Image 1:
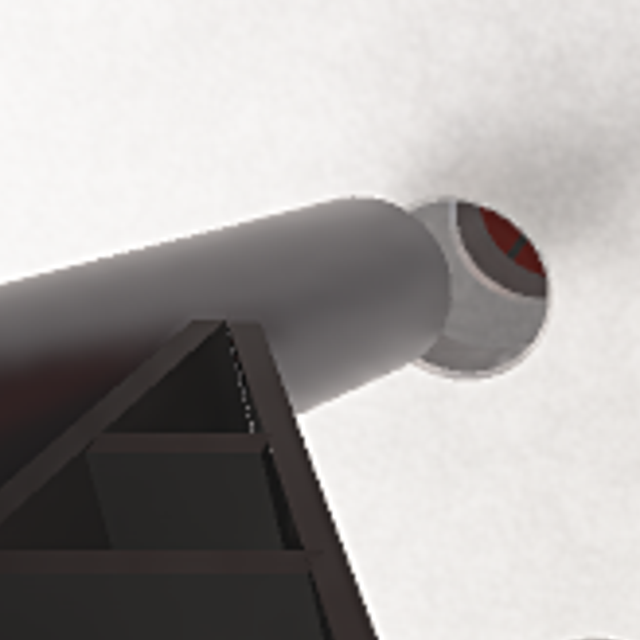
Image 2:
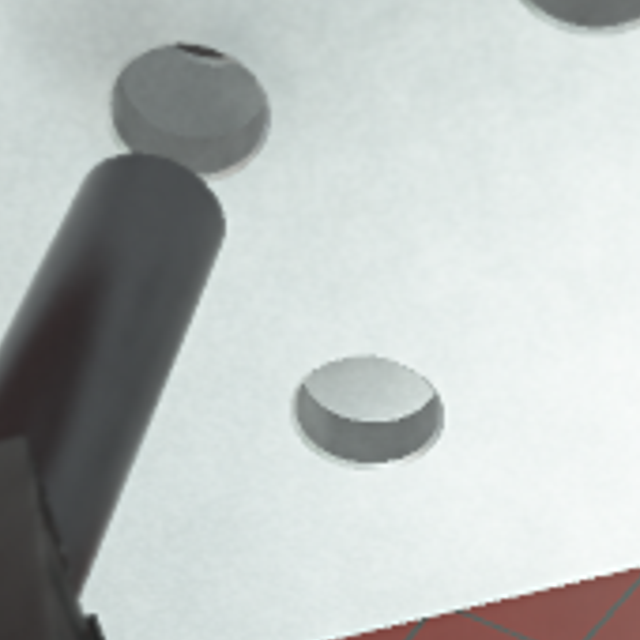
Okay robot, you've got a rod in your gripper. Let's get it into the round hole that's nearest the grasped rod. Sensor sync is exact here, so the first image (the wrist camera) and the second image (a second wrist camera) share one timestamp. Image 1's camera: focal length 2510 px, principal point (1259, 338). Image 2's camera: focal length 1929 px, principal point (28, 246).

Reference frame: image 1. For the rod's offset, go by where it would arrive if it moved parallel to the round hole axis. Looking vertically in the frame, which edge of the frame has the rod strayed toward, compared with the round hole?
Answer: The top edge
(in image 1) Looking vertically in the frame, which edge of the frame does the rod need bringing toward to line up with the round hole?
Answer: The bottom edge
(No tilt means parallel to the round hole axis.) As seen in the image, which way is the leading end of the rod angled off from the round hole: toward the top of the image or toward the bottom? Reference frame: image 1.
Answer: bottom
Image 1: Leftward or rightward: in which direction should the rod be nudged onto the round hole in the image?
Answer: Rightward
